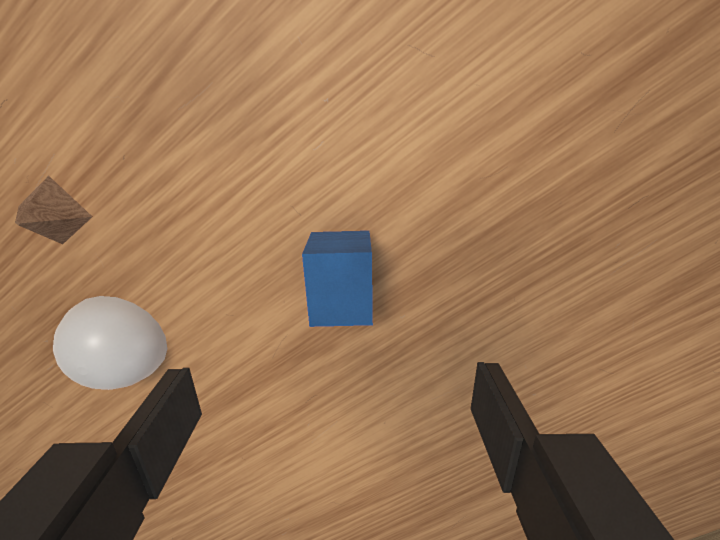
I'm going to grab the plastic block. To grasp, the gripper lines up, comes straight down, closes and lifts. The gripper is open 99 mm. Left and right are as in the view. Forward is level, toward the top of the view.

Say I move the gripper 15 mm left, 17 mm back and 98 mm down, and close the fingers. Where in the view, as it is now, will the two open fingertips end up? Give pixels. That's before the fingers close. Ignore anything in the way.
(243, 300) and (398, 297)

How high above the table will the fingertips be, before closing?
26 mm

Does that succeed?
Yes
